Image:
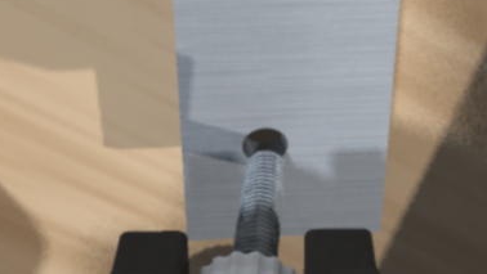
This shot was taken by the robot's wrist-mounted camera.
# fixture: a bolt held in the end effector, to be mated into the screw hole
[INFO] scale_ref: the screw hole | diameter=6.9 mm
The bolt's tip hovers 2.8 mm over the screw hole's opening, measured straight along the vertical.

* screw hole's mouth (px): [265, 145]
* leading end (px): [266, 166]
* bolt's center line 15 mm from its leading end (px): [257, 233]
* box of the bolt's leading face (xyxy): [247, 150, 285, 183]
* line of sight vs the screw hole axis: 42°
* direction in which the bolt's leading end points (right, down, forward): [0.04, -0.34, 0.94]
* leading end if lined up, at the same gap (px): [265, 159]
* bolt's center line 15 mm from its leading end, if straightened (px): [271, 247]
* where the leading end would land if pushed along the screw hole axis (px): [265, 153]
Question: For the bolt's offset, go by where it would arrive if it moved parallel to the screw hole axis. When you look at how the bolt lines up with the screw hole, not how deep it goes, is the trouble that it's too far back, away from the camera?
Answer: Yes
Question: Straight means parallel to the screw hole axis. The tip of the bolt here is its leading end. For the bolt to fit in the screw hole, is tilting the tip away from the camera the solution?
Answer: No
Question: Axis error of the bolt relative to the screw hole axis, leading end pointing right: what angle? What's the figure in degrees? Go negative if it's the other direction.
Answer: 6
